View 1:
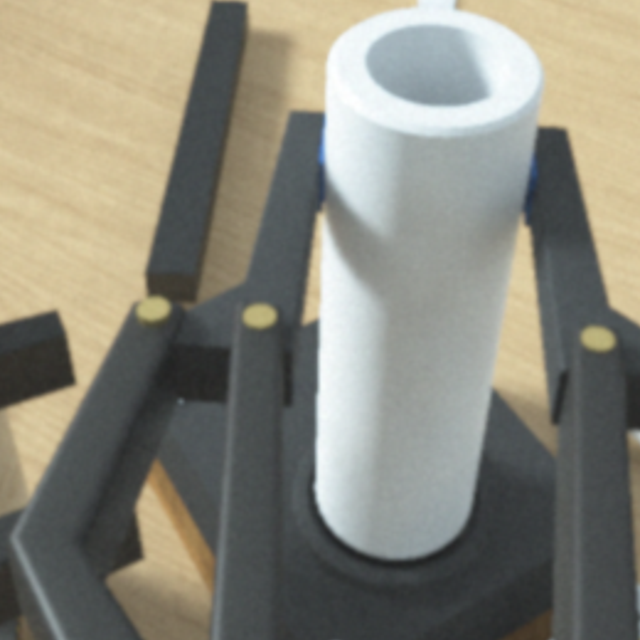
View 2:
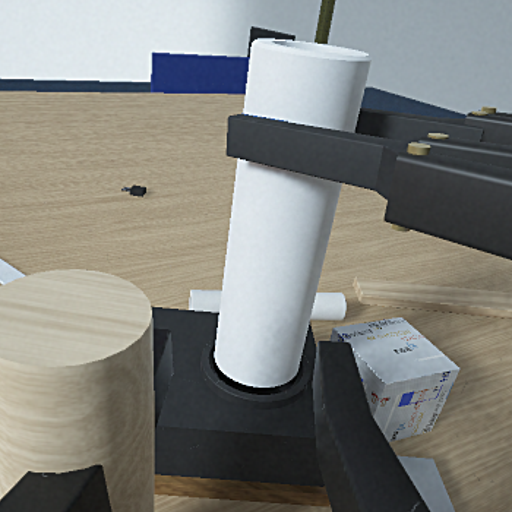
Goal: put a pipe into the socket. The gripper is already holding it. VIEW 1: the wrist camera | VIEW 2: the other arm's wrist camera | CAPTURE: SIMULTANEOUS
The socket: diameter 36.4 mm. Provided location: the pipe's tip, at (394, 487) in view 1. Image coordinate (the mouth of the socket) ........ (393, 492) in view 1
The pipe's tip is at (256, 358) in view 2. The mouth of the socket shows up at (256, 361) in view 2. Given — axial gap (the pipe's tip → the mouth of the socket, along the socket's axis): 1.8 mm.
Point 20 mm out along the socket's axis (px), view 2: (262, 323)
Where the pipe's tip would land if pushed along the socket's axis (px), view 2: (256, 361)
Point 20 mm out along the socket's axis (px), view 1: (399, 439)
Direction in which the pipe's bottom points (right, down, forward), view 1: [-0.05, 0.77, 0.63]
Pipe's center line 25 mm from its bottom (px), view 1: (401, 419)
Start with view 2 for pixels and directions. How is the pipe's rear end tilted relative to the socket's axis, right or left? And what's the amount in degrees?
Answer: 0°
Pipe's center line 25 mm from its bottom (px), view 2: (265, 308)
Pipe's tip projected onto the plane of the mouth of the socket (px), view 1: (394, 492)
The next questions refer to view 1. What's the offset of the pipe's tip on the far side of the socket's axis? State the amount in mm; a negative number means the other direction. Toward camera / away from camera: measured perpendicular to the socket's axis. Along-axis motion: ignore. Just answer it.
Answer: 0
